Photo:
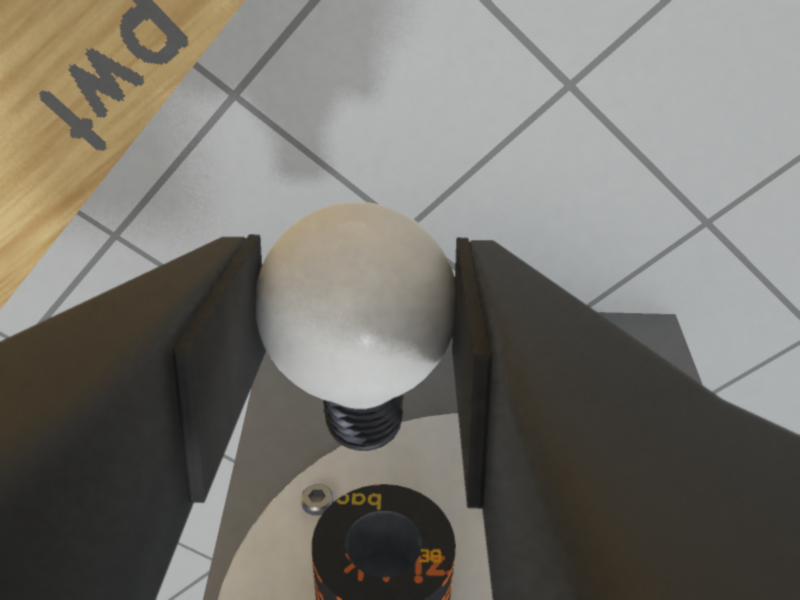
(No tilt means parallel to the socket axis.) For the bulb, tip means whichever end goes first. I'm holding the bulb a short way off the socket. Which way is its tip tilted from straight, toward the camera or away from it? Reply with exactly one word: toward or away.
away
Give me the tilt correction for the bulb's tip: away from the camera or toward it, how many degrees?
Toward the camera, 9°
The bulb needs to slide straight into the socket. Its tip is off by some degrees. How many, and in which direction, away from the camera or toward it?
9 degrees, away from the camera.
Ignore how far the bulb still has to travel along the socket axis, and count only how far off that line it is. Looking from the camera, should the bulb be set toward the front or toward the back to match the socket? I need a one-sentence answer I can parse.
It should be set toward the front.
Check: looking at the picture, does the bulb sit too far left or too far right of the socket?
Too far left
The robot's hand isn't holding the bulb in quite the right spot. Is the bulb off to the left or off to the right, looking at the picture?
It's off to the left.
